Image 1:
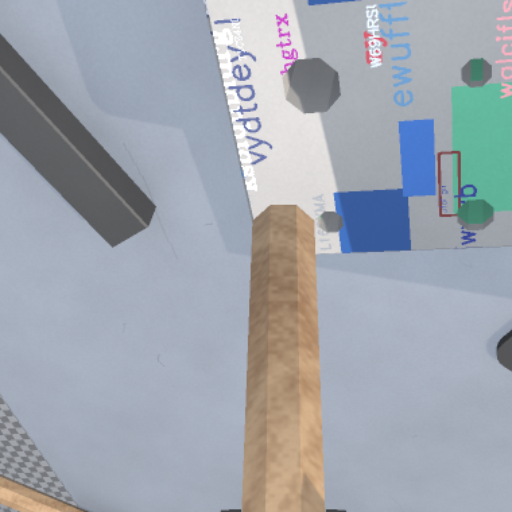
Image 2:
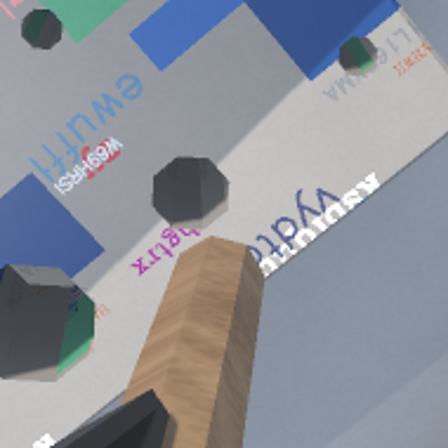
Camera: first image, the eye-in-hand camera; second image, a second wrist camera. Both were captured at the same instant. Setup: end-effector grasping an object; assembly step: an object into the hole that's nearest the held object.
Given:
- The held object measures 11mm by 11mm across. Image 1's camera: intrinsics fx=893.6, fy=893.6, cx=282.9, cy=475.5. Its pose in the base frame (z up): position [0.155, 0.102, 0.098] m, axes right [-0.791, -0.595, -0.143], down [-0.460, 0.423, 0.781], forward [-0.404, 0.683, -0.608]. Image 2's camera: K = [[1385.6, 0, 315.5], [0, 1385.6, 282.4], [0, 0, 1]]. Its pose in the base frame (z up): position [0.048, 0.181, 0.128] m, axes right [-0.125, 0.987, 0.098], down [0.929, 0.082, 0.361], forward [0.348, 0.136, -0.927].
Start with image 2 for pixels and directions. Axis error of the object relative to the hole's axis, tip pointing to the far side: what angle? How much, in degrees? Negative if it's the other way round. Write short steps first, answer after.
If it were straight, the object would be seen about 21° from end-on
It's seen about 15° from end-on
Its tail end leans 21 - 15 = 6° to the near side, so its tip points to the far side
=> 6

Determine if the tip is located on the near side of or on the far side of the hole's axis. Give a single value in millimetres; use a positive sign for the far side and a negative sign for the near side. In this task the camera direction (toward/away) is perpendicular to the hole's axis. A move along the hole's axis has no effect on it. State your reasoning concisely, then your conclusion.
Image 2: tip at (218, 280), hole at (190, 193)
Image 1: tip at (283, 230), hole at (311, 86)
Let g be the gap along the axis, d the offset away from image 2's camera, and s the offset to the right in image 2
s ≈ 3.0 mm
In image 2 it looks 11.0 mm out along the axis: 0.3 g + 0.95 d - 0.02 s = 11.0
In image 1 it looks 24.2 mm out along the axis: 0.49 g - 0.25 d + 0.84 s = 24.2
Solving: g = 43.2 mm, d = -2.0 mm
=> -2.0

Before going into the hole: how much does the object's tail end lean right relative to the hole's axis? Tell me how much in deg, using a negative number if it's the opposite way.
-5

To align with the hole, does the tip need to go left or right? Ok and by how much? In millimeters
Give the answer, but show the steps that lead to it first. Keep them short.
Tip at (218, 280), hole at (190, 193)
Gap along the axis ≈ 43.5 mm
Pushed straight in, it lands at (209, 179)
Its miss has a component of 19.7 px right
Scale that way ≈ 6.49 px/mm
Offset = 19.7 / 6.49 = 3.0 mm
=> Left, 3.0 mm
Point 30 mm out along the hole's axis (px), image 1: (291, 169)
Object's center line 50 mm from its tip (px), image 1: (283, 437)
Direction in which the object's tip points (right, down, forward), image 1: [0.00, -0.77, 0.64]
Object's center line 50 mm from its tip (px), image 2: (181, 422)
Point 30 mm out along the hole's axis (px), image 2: (193, 260)
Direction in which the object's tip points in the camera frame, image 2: [0.00, -0.26, 0.97]
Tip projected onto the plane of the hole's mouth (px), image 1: (313, 103)

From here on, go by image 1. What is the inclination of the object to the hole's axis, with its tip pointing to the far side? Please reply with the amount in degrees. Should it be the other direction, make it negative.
3

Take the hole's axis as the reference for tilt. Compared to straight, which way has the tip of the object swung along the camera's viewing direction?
Away from the camera
